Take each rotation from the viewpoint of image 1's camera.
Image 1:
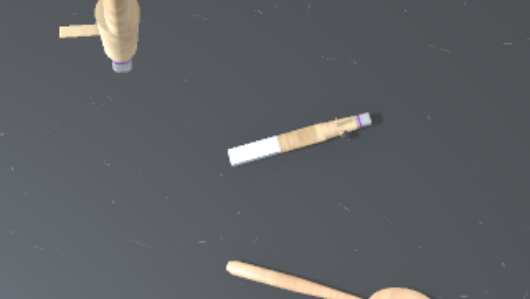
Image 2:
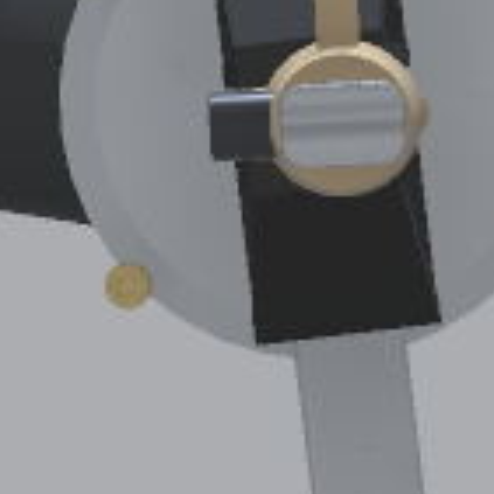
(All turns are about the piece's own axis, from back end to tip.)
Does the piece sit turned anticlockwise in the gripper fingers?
Yes
